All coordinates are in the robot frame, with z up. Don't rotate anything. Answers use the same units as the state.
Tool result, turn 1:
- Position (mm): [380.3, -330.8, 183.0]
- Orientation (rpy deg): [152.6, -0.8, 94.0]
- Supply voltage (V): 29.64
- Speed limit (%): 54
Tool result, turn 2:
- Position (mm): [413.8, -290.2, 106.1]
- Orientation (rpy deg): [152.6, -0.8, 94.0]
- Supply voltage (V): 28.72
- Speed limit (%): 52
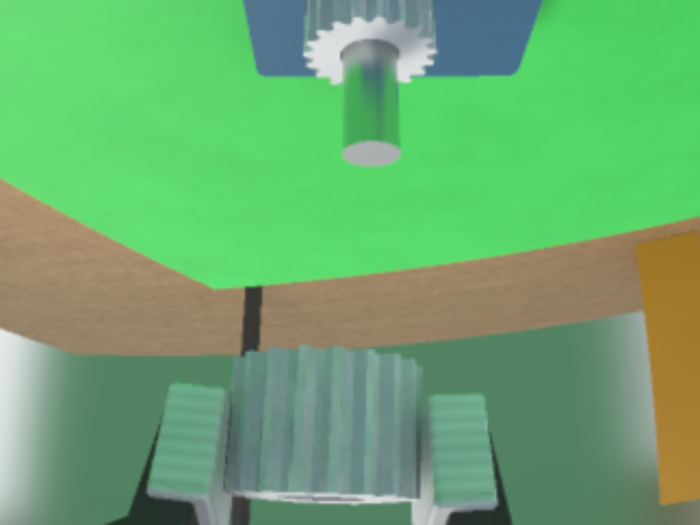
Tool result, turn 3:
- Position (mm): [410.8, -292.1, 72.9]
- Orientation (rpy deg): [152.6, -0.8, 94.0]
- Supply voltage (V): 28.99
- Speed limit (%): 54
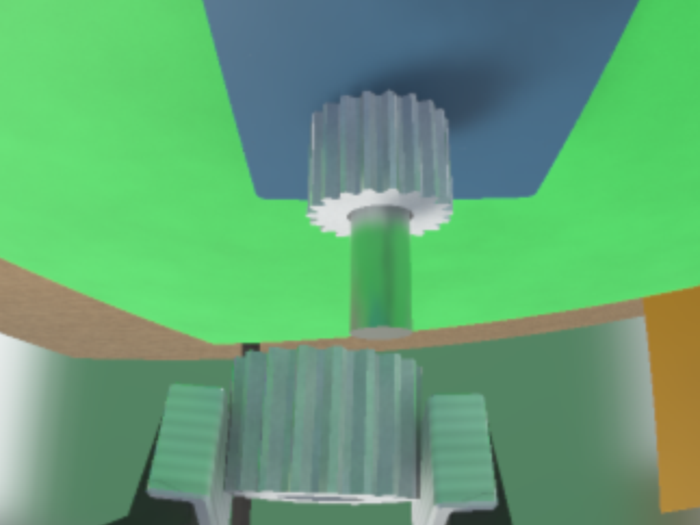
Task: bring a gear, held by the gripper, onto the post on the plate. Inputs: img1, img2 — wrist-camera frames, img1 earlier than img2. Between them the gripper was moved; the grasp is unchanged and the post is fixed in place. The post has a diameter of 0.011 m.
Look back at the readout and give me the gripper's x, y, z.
[410.8, -292.1, 72.9]
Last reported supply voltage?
28.99 V
